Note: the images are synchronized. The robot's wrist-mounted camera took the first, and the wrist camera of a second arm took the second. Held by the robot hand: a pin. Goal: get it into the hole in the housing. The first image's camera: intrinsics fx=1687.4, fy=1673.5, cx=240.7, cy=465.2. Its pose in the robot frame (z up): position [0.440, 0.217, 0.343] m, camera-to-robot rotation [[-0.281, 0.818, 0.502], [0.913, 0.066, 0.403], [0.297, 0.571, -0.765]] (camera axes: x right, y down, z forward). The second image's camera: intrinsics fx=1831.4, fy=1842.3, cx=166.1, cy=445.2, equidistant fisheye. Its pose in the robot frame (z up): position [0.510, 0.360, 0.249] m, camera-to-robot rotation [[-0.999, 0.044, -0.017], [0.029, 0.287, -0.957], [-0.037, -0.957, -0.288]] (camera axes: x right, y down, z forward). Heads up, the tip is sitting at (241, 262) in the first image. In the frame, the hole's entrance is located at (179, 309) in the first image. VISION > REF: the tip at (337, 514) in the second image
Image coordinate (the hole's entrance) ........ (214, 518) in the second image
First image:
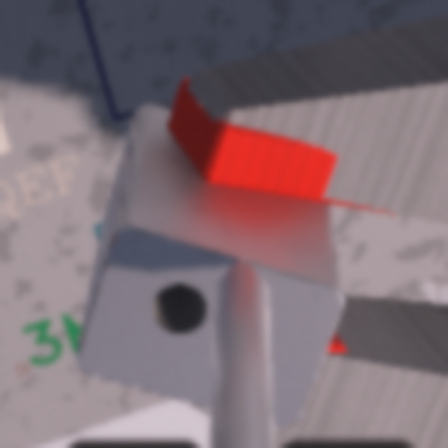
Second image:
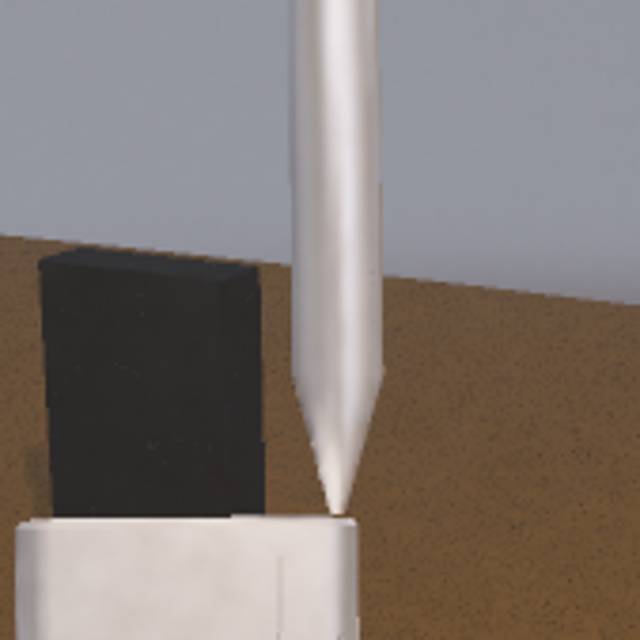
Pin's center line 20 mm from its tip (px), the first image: (241, 359)
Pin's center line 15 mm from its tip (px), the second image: (336, 209)
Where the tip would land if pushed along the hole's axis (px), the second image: (337, 517)
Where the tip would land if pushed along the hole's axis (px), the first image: (241, 262)
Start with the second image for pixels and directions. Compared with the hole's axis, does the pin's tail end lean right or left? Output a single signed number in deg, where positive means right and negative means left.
1
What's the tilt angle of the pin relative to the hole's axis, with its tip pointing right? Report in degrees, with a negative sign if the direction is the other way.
-1
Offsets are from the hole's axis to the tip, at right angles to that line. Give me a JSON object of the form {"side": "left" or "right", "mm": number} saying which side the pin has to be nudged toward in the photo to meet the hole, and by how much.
{"side": "left", "mm": 6.2}
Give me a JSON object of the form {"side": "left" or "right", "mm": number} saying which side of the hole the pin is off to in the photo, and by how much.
{"side": "right", "mm": 6.2}
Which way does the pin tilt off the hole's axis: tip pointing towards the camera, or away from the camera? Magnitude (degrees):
0°
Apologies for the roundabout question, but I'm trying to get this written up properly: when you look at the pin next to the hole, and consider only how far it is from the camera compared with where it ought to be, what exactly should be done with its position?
Move it farther from the camera
